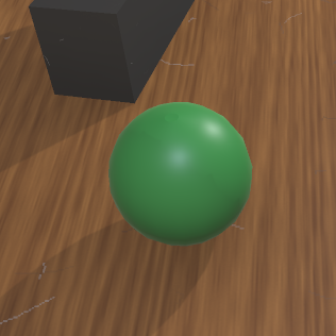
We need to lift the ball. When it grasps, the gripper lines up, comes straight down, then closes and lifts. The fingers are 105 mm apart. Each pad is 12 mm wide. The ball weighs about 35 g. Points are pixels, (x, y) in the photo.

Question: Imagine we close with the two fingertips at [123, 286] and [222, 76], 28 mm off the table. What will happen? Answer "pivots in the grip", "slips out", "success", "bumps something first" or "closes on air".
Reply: success
